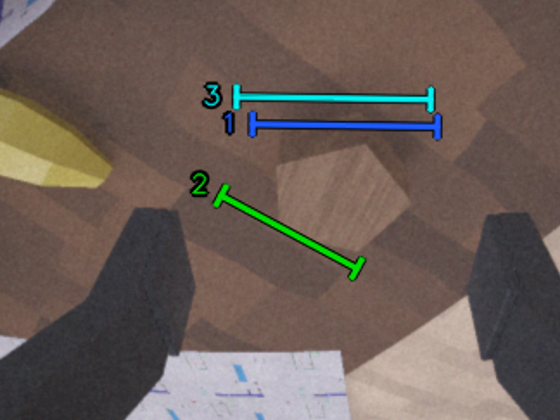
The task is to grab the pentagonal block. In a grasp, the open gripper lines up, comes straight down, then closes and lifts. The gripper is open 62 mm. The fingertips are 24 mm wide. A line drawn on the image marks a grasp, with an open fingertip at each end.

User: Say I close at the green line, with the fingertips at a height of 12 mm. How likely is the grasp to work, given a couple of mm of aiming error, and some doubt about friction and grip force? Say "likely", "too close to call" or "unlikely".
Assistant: unlikely
